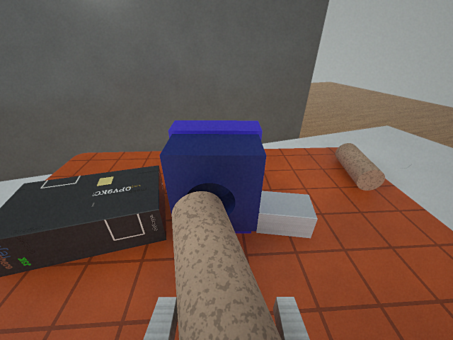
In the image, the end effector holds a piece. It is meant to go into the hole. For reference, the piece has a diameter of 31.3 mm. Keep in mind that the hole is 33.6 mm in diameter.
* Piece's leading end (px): (198, 213)
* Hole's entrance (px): (210, 203)
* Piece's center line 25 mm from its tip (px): (206, 245)
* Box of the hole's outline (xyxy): [185, 183, 235, 220]
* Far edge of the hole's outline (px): (207, 220)
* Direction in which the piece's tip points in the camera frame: [-0.28, -0.45, 0.85]
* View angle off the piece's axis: 40 degrees
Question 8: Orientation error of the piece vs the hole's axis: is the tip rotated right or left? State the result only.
Left
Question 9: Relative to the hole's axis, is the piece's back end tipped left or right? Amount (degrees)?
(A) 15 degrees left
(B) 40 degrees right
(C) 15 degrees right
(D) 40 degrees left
C
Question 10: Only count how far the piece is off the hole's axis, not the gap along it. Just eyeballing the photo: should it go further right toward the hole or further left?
It should go further right.
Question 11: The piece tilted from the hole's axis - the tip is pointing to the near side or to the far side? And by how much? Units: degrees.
Far side, 7 degrees
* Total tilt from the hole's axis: 16 degrees
